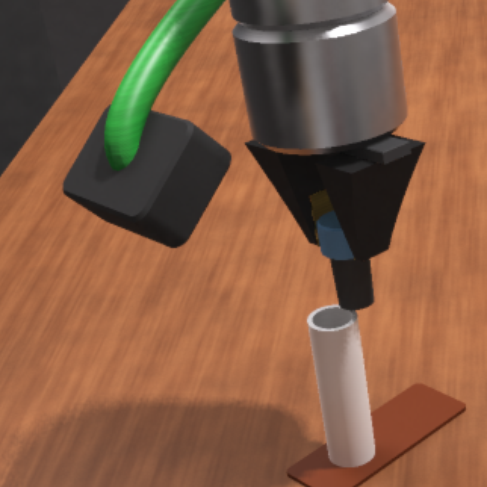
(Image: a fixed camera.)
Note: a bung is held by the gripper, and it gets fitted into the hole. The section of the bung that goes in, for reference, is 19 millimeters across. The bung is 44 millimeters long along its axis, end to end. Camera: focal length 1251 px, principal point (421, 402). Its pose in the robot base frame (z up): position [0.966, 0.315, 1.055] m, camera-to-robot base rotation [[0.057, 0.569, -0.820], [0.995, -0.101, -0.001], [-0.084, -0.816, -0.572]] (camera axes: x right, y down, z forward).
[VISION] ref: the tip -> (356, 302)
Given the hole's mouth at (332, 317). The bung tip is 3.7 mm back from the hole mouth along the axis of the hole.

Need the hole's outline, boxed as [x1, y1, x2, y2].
[312, 307, 352, 328]
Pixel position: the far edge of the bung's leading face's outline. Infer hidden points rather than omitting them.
(355, 294)
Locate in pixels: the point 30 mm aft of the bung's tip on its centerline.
(348, 246)
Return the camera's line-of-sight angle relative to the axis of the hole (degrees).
59 deg
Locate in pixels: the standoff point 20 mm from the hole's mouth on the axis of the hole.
(327, 282)
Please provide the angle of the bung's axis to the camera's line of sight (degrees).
65 deg
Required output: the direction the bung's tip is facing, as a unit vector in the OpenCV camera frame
[0.11, 0.86, 0.50]
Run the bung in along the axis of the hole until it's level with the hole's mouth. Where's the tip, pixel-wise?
(357, 308)
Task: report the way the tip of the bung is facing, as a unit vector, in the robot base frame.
[0.08, 0.02, -1.00]
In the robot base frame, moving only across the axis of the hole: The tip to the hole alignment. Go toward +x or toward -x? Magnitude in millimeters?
+x, 6.2 mm
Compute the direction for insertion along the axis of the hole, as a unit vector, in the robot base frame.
[0.00, 0.00, -1.00]
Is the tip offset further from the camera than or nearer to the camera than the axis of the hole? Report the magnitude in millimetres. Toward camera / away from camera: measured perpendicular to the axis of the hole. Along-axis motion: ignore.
further, 5.4 mm
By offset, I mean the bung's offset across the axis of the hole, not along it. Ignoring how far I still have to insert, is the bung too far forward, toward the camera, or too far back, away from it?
It's too far back.
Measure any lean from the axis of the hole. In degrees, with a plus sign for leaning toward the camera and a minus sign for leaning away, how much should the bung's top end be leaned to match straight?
+5°
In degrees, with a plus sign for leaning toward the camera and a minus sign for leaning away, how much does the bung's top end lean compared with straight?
-5°
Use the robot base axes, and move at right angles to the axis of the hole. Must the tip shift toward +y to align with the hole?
no
